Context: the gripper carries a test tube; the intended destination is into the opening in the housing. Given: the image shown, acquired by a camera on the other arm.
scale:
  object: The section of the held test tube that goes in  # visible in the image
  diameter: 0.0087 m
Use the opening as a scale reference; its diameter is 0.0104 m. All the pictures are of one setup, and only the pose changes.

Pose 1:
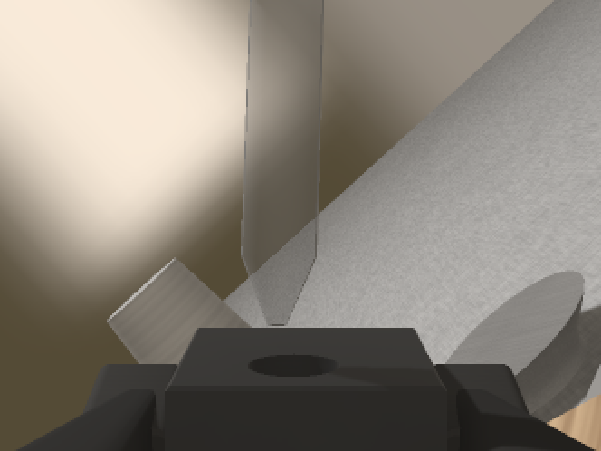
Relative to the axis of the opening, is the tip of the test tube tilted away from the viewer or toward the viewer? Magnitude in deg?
toward, 6 deg
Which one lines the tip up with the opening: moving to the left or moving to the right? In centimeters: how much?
right, 0.19 cm
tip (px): [276, 324]
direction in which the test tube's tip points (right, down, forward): [-0.03, 1.00, -0.08]

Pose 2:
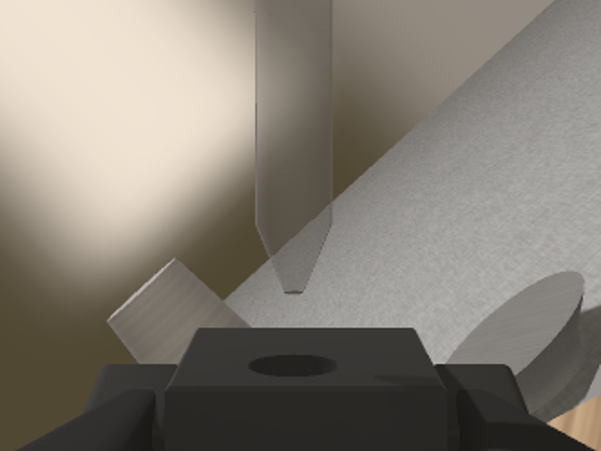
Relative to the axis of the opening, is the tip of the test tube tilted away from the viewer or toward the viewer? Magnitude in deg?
0 deg
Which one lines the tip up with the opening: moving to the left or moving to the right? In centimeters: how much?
0.00 cm
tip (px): [293, 292]
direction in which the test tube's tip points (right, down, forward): [0.00, 1.00, 0.03]

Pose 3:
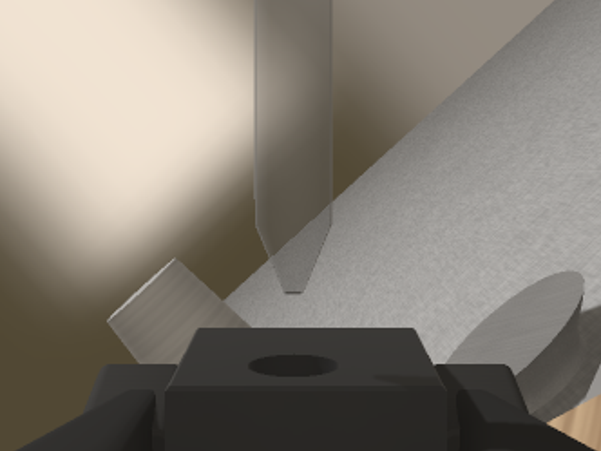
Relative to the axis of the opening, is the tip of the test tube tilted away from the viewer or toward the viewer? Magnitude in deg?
0 deg
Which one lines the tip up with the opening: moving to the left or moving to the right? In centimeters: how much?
0.00 cm
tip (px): [293, 293]
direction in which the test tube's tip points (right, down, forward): [0.00, 1.00, 0.03]
